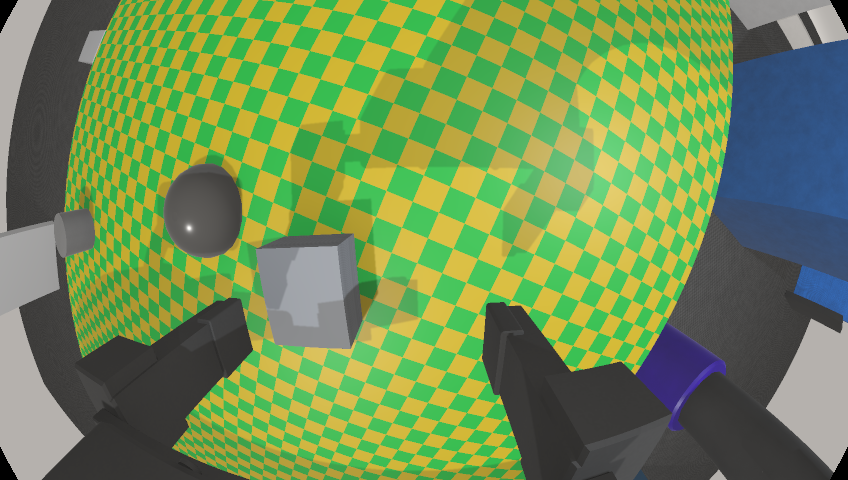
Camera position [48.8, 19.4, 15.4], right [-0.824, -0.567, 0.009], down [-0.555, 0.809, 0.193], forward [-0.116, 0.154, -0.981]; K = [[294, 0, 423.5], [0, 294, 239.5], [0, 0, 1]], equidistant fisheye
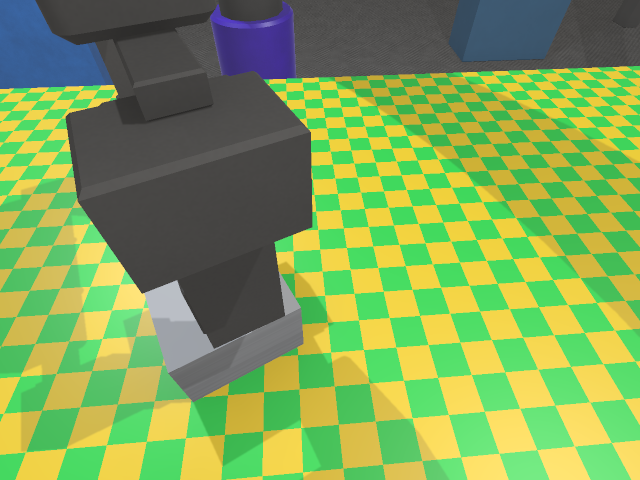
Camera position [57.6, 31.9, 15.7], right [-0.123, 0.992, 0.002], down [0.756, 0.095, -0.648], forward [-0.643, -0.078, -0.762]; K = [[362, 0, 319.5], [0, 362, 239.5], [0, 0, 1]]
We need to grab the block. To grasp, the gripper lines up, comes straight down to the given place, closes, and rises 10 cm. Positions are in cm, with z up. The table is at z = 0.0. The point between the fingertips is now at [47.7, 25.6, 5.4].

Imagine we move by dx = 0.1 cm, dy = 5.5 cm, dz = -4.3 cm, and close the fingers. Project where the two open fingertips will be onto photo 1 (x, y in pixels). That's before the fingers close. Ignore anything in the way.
[255, 352] and [408, 363]

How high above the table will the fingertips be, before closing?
1.1 cm

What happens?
The fingers miss it, and close on air.

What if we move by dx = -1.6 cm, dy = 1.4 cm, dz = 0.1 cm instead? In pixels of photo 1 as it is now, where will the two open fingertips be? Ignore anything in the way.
[266, 368] and [493, 375]
